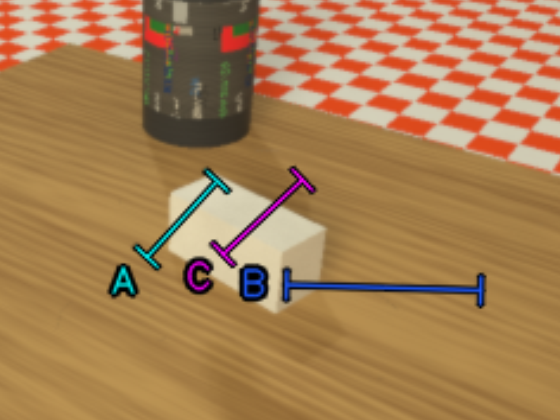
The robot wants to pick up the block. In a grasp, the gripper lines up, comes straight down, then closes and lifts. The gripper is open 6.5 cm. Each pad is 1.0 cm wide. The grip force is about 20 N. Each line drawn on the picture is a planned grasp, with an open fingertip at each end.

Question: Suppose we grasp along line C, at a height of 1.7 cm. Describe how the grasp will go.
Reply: It's held firmly, and lifts cleanly.
